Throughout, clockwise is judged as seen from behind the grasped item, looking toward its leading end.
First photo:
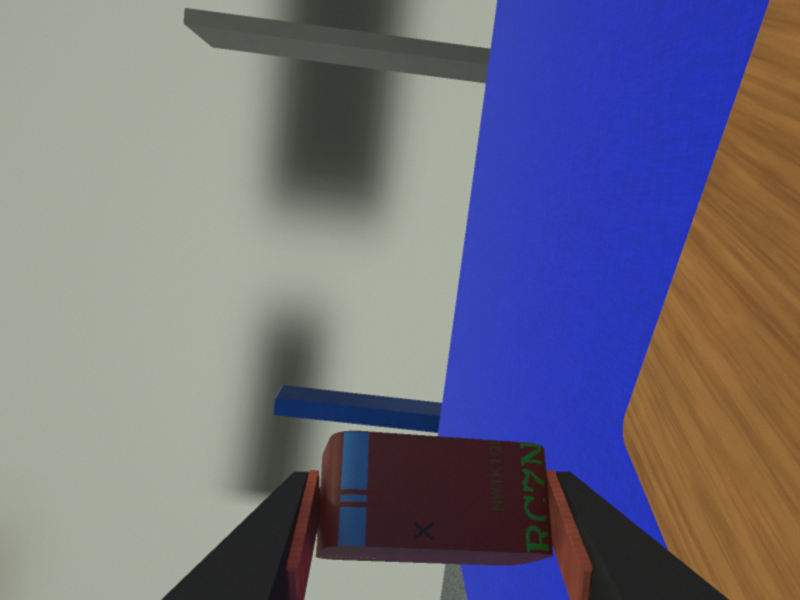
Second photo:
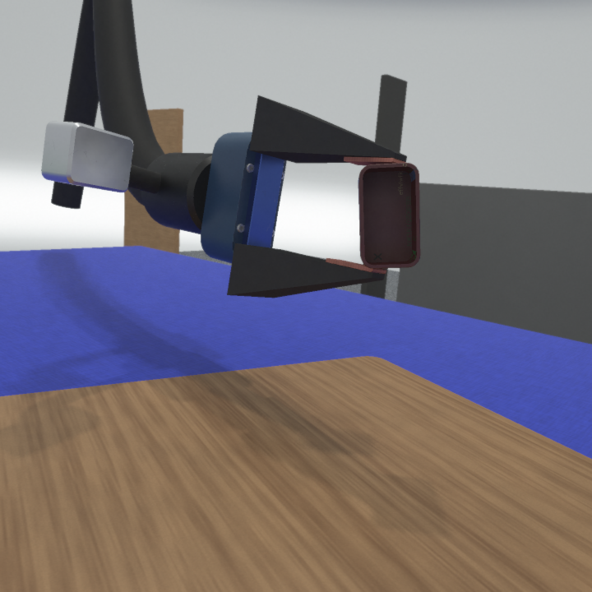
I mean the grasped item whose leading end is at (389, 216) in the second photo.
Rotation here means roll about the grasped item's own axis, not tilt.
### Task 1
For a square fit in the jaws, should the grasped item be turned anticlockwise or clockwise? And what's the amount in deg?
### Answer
11.8 degrees anticlockwise

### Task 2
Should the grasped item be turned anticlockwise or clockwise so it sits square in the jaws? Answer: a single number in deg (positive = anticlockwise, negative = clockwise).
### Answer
+11.8

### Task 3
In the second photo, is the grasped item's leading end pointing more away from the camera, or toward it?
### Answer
Toward
